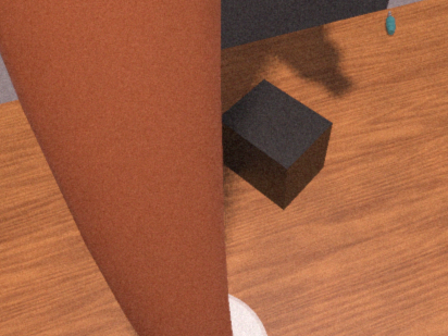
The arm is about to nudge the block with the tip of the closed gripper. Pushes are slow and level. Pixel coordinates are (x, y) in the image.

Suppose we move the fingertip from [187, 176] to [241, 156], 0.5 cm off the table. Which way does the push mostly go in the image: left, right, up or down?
right

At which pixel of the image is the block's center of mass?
[274, 144]

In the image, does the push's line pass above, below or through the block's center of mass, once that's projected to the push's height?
Above it

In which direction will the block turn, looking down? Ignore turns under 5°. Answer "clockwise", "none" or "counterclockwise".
clockwise
